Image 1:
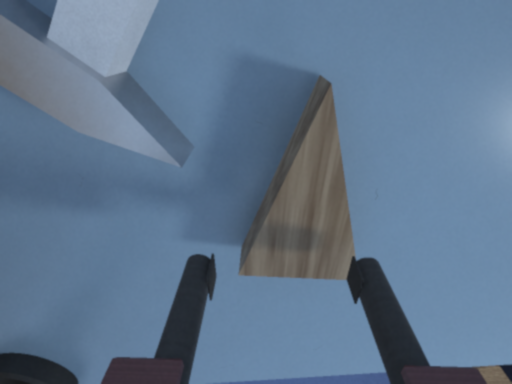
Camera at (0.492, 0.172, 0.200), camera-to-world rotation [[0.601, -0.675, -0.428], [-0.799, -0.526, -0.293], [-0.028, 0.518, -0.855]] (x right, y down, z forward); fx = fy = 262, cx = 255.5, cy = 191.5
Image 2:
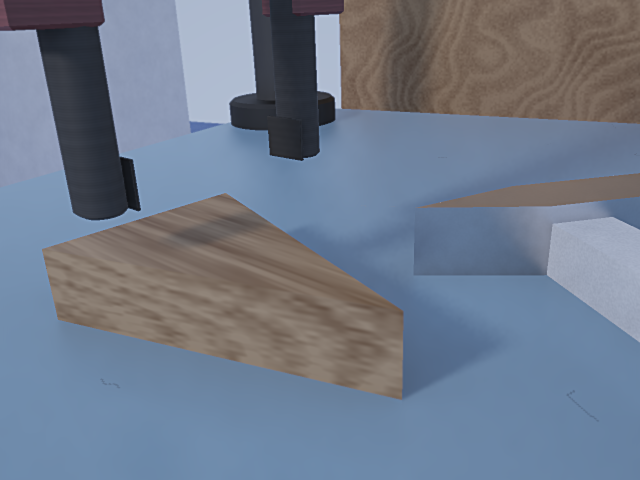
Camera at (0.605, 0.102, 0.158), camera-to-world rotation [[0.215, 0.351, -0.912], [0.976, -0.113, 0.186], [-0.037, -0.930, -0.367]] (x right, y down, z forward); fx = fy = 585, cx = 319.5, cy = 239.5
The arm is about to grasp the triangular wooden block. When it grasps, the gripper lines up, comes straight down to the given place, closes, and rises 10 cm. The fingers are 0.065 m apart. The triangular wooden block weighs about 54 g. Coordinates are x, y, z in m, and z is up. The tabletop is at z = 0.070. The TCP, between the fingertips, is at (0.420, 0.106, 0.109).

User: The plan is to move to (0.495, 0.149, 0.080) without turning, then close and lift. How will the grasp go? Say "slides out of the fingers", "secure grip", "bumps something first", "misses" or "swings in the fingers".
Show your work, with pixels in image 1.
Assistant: Open fingertips: (233, 66) and (392, 66)
Their height above the table: 0.010 m
Way in: clear.
The fingers overlap it by 0.014 m from their tips.
Width at the pads: 0.001 m
Once gripped, the pads press on it about 20° from head-on.
Weight: about 54 g
Center of mass: (303, 216), 0.069 m horizontally from the middle of where it's gripped
The pads can hold that.
Answer: secure grip

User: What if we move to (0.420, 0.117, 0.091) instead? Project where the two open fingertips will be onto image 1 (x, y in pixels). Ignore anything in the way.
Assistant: (203, 231) and (325, 233)

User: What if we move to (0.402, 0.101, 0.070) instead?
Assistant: (216, 239) and (317, 241)

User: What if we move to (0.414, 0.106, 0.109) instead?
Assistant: (209, 271) and (339, 274)

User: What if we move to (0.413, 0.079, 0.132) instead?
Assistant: (248, 338) and (392, 342)
